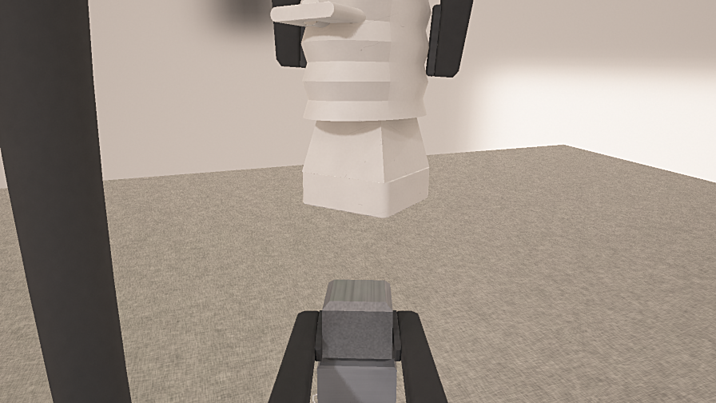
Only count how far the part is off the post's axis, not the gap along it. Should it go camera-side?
Yes.
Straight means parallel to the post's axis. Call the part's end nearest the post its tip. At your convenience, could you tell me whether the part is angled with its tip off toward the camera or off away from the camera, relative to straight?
Away
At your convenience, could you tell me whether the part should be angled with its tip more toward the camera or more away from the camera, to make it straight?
Toward
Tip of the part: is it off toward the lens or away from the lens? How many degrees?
Away from the lens, 2°
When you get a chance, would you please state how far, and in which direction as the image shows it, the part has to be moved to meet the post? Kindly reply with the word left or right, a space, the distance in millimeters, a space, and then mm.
left 2.5 mm
